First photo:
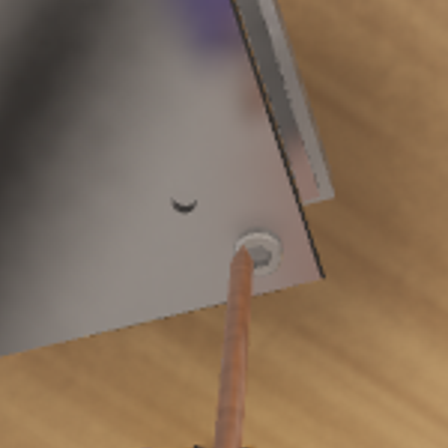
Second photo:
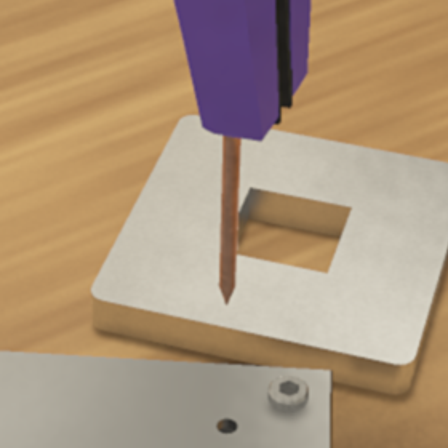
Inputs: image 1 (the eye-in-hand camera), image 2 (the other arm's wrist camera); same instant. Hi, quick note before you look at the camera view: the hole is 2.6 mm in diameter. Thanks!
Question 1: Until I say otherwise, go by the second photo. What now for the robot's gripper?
Move the held nail 0.7 mm right and 6.8 mm closer to the camera. Then slide it straight in.
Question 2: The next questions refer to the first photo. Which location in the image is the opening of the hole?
[183, 201]
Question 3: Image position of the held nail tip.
[243, 246]
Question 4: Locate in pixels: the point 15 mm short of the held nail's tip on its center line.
[235, 344]
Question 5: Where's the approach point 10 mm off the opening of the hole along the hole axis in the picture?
[176, 253]
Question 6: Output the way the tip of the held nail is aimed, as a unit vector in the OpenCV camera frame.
[0.09, -0.39, 0.92]
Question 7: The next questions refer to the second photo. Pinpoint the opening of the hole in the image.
[227, 426]
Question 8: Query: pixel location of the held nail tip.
[226, 304]
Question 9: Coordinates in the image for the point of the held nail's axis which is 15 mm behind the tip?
[229, 203]
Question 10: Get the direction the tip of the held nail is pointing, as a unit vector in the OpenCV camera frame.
[0.01, 0.68, 0.73]
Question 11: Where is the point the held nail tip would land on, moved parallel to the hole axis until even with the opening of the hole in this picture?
[222, 386]
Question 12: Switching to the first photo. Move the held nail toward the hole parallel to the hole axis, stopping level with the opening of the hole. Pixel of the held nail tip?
[246, 177]
